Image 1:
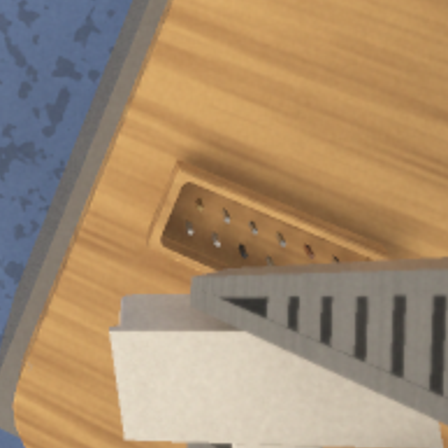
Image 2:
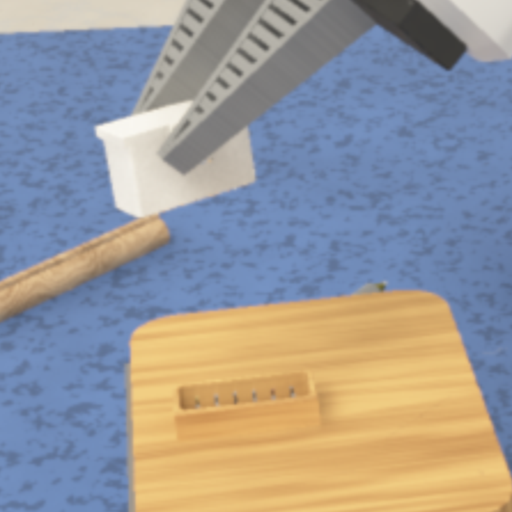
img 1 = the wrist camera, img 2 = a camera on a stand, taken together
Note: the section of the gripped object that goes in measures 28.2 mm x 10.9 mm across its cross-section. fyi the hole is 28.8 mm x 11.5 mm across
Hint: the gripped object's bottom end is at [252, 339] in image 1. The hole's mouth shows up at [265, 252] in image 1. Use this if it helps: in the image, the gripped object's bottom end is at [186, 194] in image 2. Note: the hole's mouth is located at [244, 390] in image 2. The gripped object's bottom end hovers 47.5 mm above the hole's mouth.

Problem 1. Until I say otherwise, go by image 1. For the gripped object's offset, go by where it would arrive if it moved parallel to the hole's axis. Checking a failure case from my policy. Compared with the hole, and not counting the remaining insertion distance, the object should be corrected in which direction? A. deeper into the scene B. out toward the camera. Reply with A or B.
A
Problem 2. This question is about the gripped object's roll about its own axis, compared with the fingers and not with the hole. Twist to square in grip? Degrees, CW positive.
+9°
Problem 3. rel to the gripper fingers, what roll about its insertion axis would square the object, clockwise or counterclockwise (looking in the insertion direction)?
clockwise
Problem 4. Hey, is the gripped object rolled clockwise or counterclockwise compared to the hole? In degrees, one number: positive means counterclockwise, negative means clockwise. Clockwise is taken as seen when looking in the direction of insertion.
28
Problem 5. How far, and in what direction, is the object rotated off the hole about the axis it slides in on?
28 degrees counterclockwise
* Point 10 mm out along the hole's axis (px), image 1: [273, 272]
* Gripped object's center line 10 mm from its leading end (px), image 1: [260, 365]
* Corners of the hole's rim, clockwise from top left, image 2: [177, 386], [306, 371], [311, 395], [179, 410]
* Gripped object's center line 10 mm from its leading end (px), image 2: [179, 148]
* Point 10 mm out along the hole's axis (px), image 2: [239, 350]
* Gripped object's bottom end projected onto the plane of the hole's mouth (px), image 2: [212, 394]
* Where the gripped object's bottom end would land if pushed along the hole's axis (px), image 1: [218, 232]
